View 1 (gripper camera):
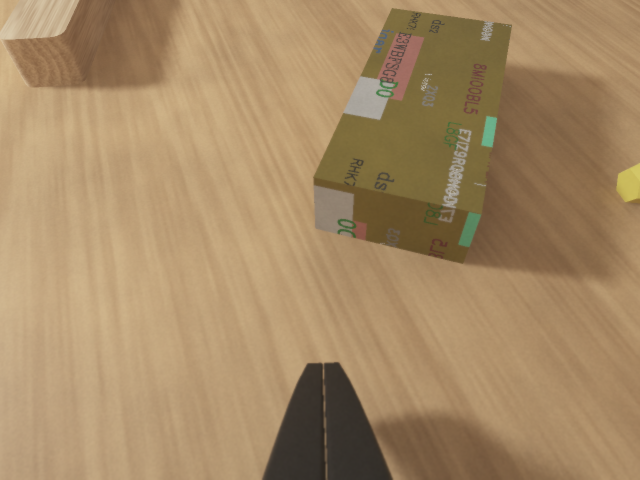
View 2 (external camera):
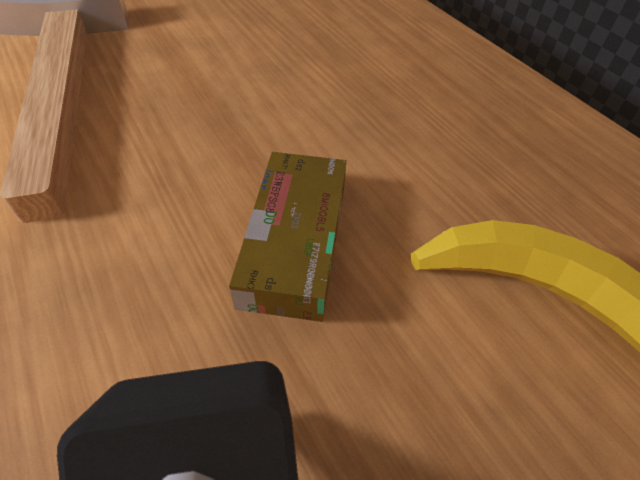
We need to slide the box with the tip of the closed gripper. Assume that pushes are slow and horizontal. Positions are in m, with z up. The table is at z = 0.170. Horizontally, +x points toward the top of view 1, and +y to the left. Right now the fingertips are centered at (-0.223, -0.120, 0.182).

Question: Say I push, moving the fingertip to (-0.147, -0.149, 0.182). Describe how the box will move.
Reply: It slides along with almost no turn.

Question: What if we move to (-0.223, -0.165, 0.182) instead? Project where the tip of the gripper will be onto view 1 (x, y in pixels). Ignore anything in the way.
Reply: (500, 379)

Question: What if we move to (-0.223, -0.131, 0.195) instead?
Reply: (367, 360)

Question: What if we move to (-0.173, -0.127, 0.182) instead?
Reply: (343, 229)
